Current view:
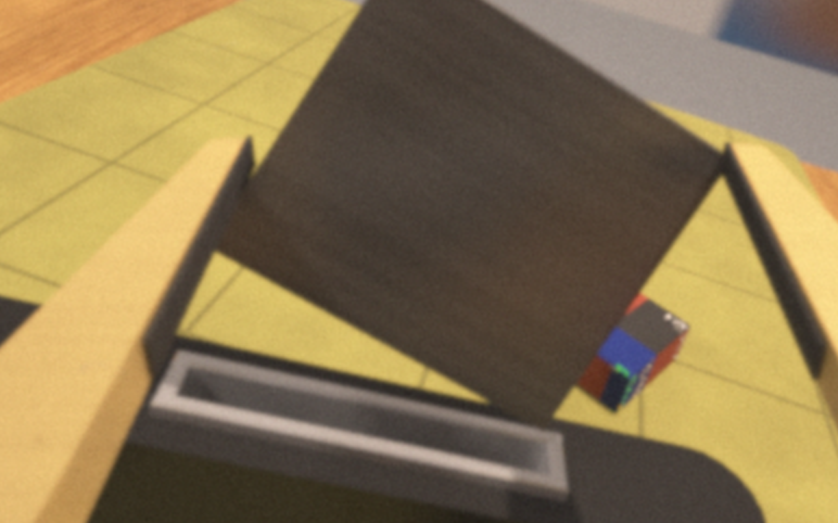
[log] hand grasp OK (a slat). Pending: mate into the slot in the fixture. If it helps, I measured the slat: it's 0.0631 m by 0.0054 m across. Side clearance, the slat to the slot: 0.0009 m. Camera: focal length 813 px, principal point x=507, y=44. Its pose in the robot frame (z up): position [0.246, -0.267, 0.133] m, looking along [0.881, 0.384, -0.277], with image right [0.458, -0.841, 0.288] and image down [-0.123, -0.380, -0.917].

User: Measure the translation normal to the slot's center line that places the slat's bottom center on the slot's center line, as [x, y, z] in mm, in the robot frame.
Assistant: [3.1, -1.1, 0.0]
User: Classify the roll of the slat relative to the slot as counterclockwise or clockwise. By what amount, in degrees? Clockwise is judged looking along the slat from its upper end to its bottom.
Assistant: 0.0 deg
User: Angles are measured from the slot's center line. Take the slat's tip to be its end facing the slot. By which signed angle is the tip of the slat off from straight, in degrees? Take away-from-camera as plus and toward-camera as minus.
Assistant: -10.9°
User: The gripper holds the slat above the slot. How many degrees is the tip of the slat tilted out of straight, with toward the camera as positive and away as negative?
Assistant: +10.9°
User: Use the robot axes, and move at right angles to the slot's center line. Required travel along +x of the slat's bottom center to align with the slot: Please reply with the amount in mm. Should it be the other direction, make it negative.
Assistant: 3.1
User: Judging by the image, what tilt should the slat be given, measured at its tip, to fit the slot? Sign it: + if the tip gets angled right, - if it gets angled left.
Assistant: 16.5°
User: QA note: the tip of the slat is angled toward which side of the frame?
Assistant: Left
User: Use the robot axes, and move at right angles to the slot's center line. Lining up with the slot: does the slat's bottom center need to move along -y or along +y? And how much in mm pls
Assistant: 1.1 mm -y
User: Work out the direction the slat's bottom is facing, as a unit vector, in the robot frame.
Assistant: [-0.29, 0.18, -0.94]
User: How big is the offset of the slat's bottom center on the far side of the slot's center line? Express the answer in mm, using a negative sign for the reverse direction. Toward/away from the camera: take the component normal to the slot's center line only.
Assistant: -2.3
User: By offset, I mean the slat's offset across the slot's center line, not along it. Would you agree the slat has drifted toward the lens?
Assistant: Yes
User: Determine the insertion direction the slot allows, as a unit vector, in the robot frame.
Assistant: [0.00, 0.00, -1.00]
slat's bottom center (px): x=382, y=335
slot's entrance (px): x=371, y=418
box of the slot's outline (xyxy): [175, 364, 551, 473]
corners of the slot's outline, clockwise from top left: x=189, y=364, x=548, y=441, x=551, y=473, x=175, y=393
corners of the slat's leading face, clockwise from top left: x=214, y=233, x=538, y=412, x=542, y=432, x=205, y=247
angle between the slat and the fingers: 106.2 deg
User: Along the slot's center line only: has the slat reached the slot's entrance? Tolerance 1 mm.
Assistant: no
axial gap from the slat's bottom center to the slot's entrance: 18.6 mm
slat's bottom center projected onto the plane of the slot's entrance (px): x=355, y=425
